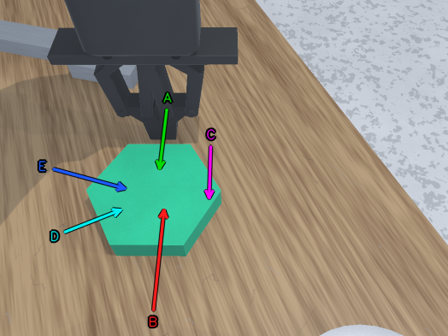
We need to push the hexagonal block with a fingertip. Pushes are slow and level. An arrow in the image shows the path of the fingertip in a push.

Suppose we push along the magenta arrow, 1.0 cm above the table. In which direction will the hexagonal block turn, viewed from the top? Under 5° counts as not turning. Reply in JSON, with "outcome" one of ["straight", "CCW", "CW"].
{"outcome": "CW"}
